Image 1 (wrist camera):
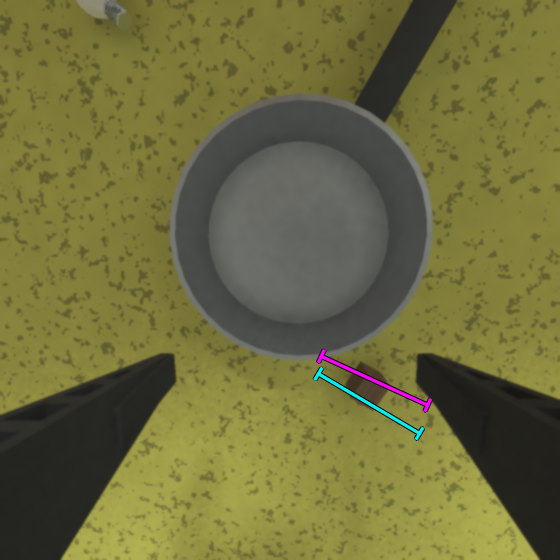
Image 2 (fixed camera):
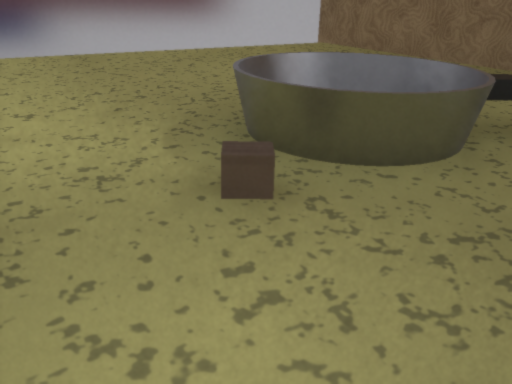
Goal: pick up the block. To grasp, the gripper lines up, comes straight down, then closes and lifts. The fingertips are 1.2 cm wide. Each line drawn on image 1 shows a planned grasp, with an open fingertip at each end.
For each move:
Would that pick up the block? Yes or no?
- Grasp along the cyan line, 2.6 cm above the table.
No
